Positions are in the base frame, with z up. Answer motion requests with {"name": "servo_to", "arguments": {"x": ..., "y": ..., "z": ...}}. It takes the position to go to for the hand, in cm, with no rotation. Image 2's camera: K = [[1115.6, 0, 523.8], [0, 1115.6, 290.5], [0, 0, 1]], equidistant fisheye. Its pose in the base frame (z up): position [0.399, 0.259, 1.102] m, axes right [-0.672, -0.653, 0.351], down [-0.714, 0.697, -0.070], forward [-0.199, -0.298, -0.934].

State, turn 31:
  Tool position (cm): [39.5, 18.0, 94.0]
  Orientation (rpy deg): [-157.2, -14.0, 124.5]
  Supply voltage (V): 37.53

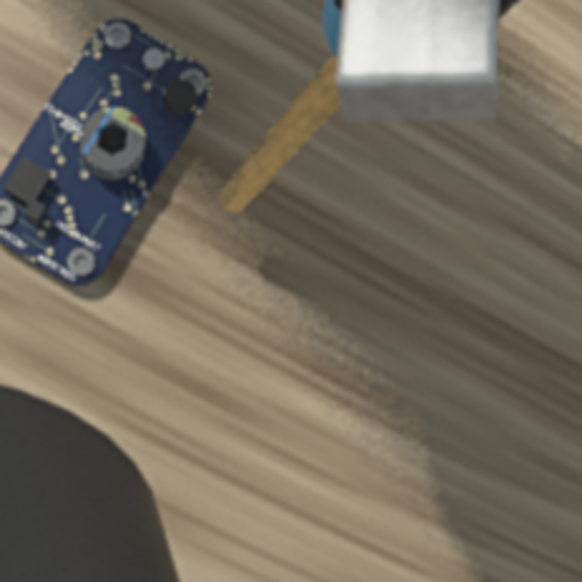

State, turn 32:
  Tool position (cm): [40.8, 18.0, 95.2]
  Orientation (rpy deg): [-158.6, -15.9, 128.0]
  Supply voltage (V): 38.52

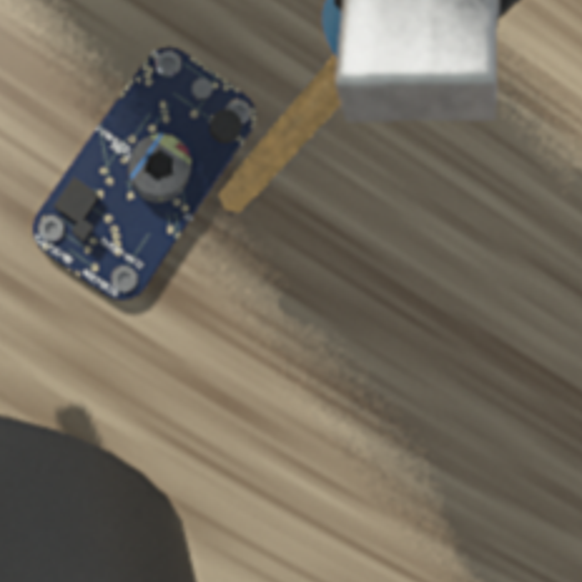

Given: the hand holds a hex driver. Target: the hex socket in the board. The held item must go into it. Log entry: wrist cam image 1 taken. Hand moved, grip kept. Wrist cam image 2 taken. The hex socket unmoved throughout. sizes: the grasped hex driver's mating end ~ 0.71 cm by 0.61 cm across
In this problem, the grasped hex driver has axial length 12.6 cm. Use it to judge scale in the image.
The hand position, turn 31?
[39.5, 18.0, 94.0]

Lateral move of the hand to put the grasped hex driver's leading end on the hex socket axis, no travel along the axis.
{"name": "servo_to", "arguments": {"x": 42.7, "y": 18.4, "z": 95.2}}

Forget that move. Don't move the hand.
{"name": "servo_to", "arguments": {"x": 40.8, "y": 18.0, "z": 95.2}}
